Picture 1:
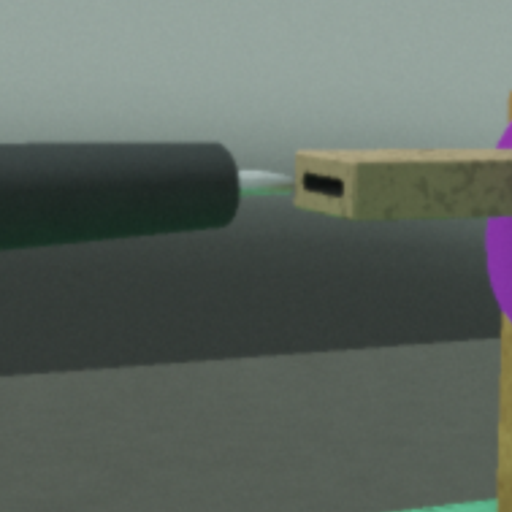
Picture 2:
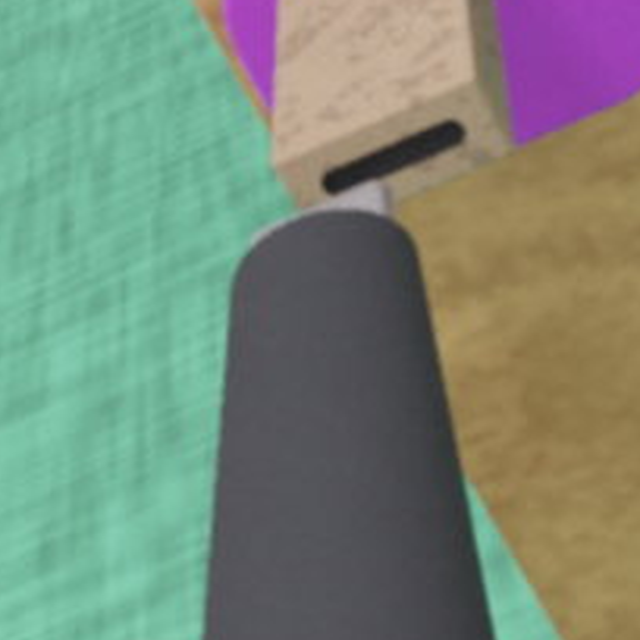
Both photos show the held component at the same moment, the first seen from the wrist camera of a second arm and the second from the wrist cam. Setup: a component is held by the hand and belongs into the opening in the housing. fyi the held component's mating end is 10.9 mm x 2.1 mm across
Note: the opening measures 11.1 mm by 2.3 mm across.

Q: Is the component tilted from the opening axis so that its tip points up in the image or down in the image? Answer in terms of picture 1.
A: Up
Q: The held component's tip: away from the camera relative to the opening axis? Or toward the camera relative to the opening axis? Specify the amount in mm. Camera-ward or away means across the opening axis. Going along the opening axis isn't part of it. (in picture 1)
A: Away, 5.7 mm
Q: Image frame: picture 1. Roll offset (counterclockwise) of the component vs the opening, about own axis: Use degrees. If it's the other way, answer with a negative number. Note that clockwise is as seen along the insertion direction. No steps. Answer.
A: 0
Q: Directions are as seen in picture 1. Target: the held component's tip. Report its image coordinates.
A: [275, 181]
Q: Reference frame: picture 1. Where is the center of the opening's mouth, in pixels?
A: [323, 184]
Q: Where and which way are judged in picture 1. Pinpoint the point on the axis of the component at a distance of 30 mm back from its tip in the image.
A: [43, 194]
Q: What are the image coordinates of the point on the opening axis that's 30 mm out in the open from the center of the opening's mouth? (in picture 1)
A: [88, 189]
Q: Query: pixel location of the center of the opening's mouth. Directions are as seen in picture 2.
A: [393, 158]
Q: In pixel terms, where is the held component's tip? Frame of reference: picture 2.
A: [321, 216]
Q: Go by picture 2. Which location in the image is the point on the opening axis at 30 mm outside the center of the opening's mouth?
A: [404, 403]
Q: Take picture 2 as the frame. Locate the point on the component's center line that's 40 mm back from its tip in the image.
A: [342, 596]
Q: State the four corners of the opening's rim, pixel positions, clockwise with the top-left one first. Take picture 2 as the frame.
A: [316, 175], [456, 114], [470, 141], [330, 201]
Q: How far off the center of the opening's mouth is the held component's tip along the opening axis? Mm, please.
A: 3.7 mm
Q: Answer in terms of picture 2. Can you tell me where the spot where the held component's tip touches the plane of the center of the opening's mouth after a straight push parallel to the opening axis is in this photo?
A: [321, 190]
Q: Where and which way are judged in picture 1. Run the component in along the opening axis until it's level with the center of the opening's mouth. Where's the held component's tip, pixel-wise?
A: [302, 181]
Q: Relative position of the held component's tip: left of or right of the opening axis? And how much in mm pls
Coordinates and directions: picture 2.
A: Left, 5.1 mm
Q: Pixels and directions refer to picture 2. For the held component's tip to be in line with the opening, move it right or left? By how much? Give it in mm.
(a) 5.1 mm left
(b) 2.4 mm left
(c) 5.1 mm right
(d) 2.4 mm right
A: c
